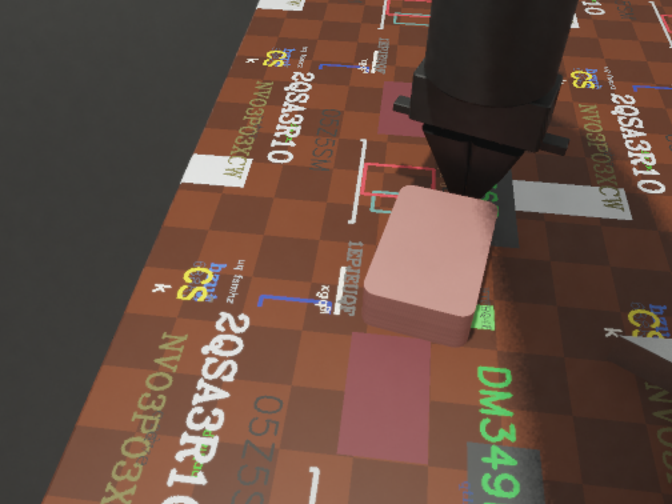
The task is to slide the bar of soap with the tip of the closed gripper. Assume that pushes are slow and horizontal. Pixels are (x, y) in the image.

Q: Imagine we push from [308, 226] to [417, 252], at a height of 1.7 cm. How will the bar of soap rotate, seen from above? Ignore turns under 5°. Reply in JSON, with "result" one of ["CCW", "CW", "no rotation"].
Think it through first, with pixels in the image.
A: In the image, it goes mostly right.
The center of mass is at [431, 261]. Projected to the push's height, it's at [432, 256].
The push's line passes through the center of mass.
Pushing right, through the center of mass, slides it with almost no turn.
Answer: {"result": "no rotation"}
